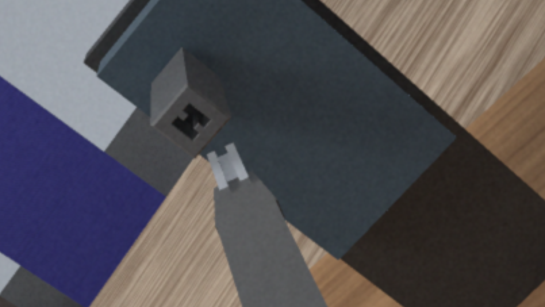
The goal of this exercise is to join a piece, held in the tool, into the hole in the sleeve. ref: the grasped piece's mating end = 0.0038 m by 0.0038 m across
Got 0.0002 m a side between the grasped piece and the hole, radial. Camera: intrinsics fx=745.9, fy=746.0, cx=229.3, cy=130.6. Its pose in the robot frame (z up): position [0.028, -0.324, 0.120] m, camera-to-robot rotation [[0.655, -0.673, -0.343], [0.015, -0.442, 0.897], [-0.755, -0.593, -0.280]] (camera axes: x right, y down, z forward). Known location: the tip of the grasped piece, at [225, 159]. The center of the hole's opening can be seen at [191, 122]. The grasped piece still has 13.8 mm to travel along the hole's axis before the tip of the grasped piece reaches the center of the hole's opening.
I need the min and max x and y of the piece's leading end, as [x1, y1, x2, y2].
[207, 142, 242, 176]
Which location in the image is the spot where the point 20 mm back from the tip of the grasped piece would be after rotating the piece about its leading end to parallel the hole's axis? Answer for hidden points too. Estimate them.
[241, 227]
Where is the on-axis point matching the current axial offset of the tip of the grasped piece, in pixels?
[195, 155]
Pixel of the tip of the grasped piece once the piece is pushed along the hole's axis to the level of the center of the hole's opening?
[217, 126]
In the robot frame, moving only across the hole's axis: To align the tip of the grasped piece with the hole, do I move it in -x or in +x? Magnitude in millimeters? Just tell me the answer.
1.9 mm -x
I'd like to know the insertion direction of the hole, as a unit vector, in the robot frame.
[-0.16, 0.99, 0.00]
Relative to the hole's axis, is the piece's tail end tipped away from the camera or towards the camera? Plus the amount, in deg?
4 degrees away
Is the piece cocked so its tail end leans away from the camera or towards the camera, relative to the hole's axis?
Away
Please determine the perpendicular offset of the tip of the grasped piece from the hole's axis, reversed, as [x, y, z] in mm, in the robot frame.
[-1.9, -0.3, 3.4]
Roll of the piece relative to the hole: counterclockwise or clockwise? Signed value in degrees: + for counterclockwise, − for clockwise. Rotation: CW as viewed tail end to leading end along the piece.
-27
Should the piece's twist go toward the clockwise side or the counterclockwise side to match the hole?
counterclockwise
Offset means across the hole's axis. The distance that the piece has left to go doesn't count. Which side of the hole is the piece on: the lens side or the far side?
the far side
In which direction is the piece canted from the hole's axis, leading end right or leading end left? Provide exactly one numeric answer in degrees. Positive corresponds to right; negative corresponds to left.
-4
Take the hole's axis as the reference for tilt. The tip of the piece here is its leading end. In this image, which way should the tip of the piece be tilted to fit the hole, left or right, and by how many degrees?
Right, 4 degrees
